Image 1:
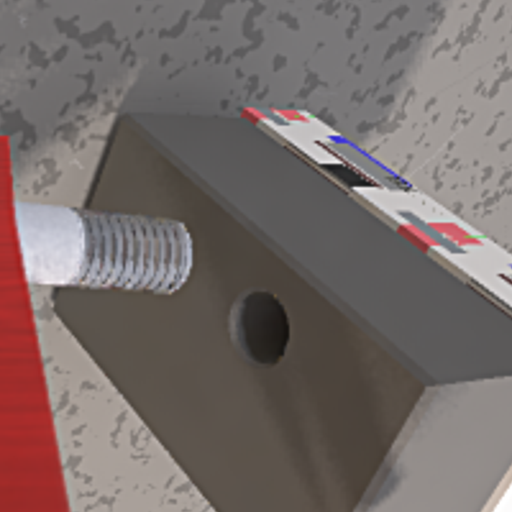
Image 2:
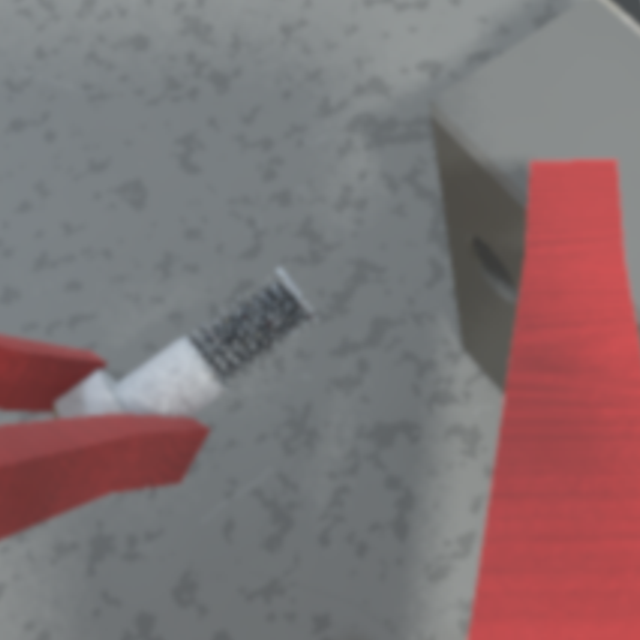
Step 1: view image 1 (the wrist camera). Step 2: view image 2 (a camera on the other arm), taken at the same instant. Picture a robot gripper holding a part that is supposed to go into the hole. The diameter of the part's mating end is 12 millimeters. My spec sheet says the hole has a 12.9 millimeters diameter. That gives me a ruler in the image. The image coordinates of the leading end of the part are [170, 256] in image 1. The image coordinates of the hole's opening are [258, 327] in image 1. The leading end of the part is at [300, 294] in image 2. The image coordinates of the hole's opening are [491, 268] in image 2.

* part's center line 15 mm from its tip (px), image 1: [88, 248]
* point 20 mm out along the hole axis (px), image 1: [171, 334]
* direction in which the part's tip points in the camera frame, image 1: [0.90, 0.10, 0.43]
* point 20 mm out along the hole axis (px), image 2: [400, 335]
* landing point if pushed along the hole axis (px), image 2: [432, 203]
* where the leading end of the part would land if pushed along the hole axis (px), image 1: [300, 252]
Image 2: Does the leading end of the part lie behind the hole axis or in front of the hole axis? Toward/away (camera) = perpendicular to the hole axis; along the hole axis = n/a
behind
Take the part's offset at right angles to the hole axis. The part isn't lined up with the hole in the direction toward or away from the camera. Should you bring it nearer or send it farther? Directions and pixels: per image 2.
Nearer
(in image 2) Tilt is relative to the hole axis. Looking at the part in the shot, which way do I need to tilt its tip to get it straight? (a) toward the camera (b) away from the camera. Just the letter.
b
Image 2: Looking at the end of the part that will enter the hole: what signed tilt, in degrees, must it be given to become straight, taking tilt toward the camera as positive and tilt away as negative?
-7°
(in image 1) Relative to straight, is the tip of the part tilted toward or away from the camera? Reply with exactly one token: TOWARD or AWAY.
TOWARD
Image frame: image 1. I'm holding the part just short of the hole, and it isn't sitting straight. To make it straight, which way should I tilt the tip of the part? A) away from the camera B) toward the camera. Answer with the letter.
A
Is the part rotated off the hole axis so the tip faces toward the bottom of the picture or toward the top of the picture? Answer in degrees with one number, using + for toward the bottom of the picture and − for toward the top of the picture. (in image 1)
6
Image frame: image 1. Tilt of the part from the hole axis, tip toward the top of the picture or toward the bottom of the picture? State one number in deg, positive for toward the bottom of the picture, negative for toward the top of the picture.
6
